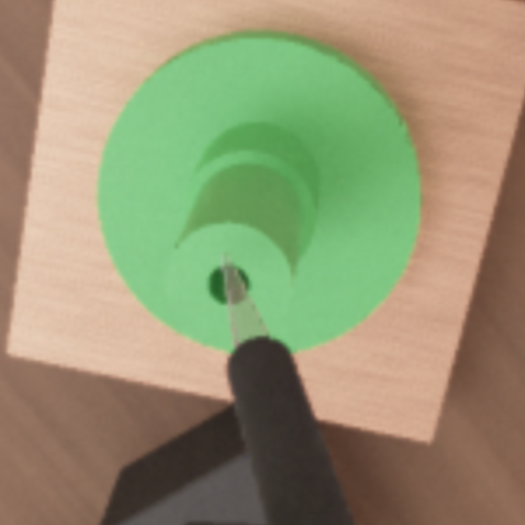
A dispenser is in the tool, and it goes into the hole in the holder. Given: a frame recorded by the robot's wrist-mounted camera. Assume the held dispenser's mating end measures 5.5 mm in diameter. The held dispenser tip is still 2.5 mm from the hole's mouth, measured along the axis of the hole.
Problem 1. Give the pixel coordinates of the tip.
[225, 256]
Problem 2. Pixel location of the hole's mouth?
[228, 285]
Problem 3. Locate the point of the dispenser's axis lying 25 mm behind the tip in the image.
[248, 331]
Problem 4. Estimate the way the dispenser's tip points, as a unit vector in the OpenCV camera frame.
[-0.14, -0.48, 0.87]
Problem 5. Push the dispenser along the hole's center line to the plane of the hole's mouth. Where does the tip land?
[226, 251]
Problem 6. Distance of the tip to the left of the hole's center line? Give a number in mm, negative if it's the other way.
1.7
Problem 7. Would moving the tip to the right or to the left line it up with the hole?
Right
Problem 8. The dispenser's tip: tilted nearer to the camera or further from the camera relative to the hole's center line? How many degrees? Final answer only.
1.4 degrees nearer
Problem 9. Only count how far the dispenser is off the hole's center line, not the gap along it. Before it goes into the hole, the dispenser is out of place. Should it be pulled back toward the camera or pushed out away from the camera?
Pushed out
